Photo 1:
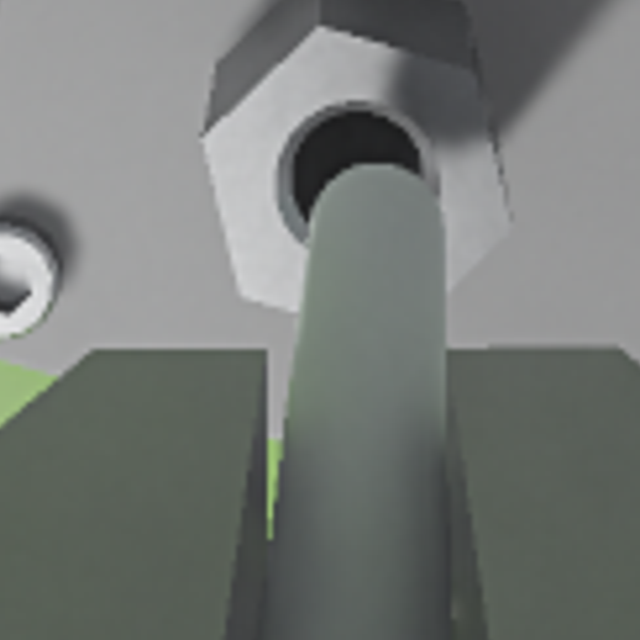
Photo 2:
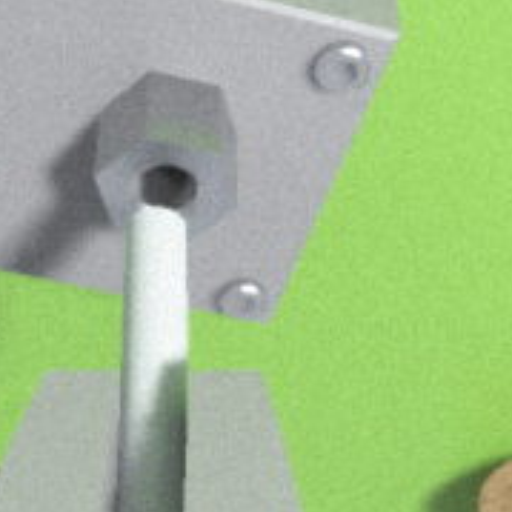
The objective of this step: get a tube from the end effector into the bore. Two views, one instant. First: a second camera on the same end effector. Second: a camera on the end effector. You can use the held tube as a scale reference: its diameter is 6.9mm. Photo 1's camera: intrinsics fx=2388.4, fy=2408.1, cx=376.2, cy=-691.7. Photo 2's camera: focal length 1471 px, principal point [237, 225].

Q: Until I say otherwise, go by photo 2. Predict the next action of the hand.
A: Move the tube 1.0 mm right. Then guide it straight in.
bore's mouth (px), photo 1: [357, 184]
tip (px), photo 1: [377, 231]
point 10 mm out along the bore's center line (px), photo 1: [357, 259]
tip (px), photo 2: [155, 229]
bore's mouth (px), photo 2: [166, 192]
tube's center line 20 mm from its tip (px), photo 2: [154, 363]
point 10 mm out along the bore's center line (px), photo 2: [163, 252]
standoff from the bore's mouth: 6.3 mm
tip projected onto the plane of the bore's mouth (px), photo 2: [157, 192]
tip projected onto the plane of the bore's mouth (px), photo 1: [376, 185]

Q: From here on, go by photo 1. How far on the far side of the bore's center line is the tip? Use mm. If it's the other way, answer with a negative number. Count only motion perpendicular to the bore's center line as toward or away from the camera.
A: 0.1
